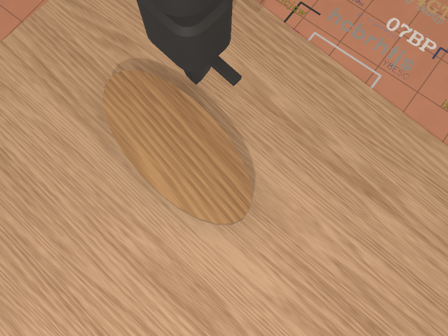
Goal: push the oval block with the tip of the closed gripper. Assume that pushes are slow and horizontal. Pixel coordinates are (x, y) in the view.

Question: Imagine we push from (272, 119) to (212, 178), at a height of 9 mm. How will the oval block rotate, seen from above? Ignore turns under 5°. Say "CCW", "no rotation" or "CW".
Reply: CW
